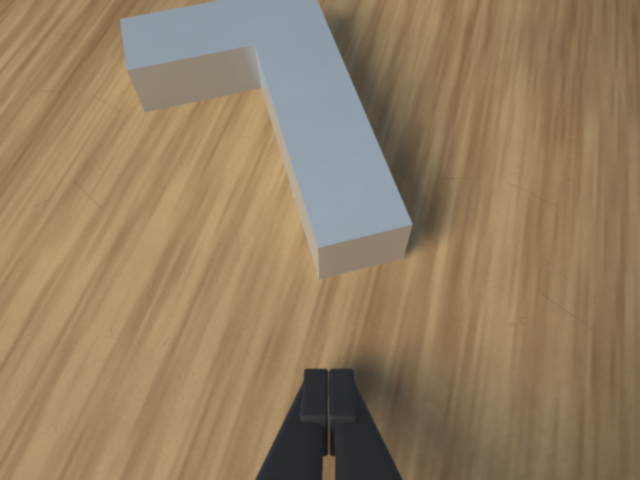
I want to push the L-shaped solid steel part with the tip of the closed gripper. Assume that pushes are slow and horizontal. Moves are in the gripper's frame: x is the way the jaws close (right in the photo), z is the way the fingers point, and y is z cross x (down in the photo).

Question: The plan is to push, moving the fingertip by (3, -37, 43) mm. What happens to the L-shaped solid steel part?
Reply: It slides, and turns counterclockwise by about 5° (seen from above).

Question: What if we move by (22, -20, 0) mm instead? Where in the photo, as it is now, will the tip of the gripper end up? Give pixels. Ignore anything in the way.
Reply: (422, 313)
